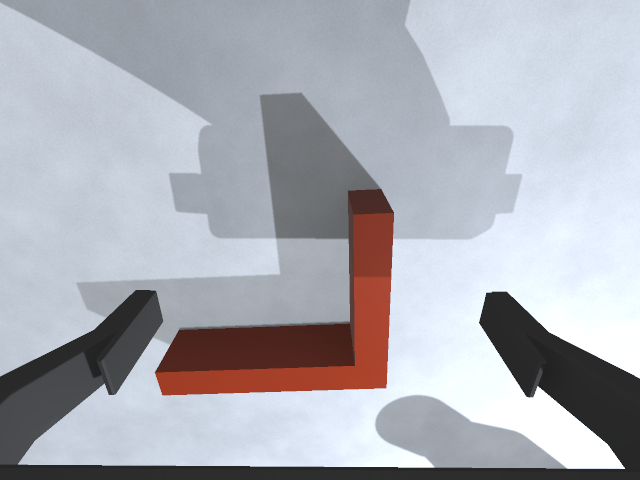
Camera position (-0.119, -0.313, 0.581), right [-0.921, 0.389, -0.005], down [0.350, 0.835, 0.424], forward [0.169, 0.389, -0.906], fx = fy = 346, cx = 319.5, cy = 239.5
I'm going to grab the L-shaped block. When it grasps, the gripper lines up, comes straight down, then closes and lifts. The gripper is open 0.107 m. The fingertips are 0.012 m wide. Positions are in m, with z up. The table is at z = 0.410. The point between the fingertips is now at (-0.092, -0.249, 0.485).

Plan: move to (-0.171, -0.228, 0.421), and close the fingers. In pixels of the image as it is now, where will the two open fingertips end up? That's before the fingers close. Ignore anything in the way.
(377, 209) and (598, 210)

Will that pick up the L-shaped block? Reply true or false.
false

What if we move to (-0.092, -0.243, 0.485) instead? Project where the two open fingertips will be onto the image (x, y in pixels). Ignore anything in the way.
(171, 320) and (486, 322)
